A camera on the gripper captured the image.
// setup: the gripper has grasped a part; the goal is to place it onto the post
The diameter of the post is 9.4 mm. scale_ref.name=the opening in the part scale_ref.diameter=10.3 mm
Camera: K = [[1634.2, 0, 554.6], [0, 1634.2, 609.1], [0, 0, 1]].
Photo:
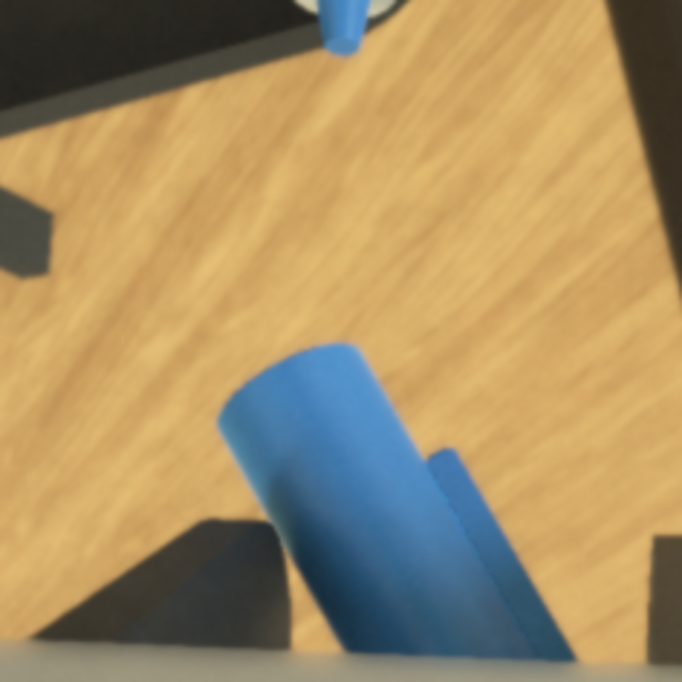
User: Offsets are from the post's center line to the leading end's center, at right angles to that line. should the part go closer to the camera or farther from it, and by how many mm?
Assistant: closer to the camera, 1.4 mm
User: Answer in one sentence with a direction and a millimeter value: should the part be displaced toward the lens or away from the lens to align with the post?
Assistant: It should be displaced 1.4 mm toward the lens.
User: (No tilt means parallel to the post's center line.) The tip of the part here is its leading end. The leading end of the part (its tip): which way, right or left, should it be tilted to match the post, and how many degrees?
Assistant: Right, 30°
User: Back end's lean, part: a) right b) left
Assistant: a
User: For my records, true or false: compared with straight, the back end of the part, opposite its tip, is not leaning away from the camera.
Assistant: True
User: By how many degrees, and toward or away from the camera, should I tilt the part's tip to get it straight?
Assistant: 5 degrees, toward the camera.
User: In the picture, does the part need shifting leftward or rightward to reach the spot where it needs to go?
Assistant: It needs shifting rightward.
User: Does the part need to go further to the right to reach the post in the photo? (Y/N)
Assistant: Y
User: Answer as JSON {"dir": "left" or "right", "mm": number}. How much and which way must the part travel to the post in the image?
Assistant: {"dir": "right", "mm": 3.5}
